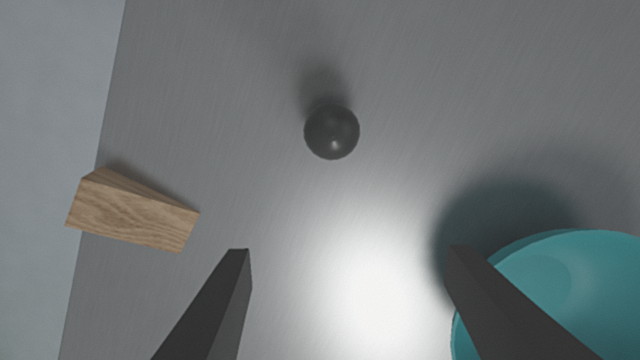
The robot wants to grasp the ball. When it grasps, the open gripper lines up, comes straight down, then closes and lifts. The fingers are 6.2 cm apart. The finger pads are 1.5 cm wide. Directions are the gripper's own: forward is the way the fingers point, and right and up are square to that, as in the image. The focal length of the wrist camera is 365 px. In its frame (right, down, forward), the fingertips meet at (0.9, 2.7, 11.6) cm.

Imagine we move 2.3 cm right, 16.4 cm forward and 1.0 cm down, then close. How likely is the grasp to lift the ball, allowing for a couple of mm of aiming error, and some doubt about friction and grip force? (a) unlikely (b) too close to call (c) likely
a

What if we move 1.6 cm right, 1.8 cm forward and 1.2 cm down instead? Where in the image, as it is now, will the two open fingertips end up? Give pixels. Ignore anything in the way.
(302, 265) and (466, 262)

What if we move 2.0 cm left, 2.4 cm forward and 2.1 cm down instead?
(214, 279) and (370, 276)
